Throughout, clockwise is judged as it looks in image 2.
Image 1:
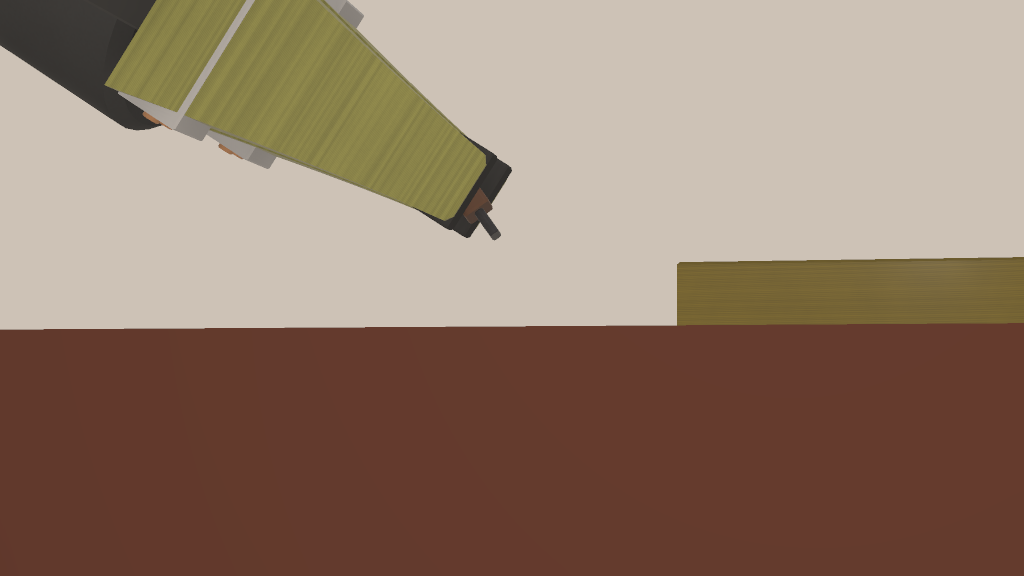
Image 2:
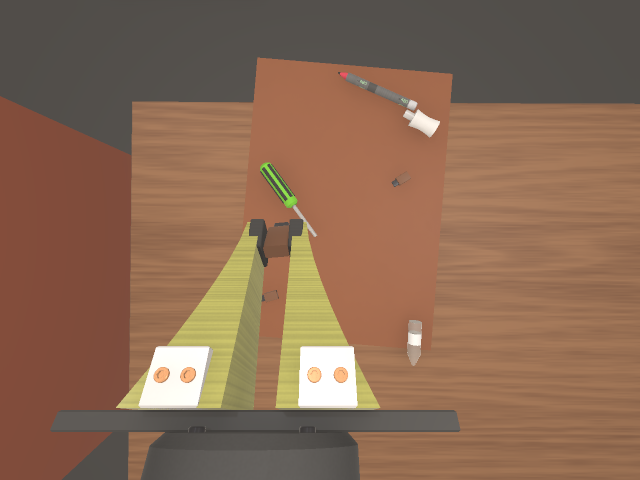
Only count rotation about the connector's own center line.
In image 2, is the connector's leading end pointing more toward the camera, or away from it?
away
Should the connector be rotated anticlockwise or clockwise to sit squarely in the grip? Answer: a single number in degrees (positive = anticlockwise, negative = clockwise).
-6
